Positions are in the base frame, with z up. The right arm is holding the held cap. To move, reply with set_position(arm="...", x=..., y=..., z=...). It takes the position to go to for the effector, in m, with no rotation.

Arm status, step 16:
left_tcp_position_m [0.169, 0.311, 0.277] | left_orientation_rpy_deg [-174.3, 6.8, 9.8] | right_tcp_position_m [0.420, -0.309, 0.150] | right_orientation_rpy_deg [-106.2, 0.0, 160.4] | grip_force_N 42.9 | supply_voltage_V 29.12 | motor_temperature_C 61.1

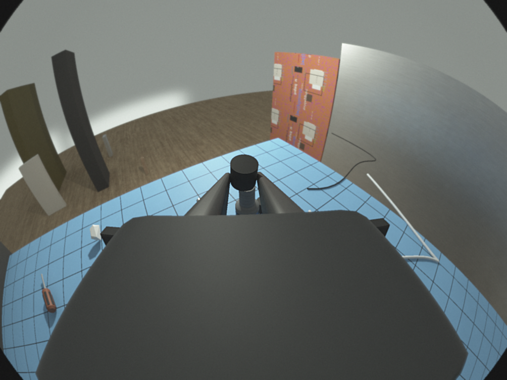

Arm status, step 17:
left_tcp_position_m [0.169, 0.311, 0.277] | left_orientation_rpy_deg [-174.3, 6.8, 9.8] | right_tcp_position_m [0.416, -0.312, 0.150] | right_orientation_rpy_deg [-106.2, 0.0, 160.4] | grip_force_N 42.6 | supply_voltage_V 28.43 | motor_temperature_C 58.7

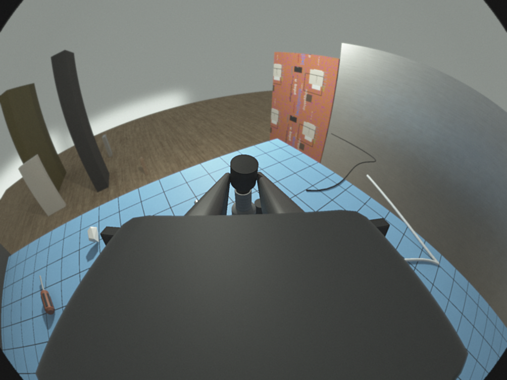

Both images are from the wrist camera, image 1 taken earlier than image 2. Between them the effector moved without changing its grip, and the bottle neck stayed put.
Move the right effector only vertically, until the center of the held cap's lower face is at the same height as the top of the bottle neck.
set_position(arm="right", x=0.416, y=-0.312, z=0.138)
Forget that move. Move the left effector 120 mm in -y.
set_position(arm="left", x=0.169, y=0.191, z=0.277)
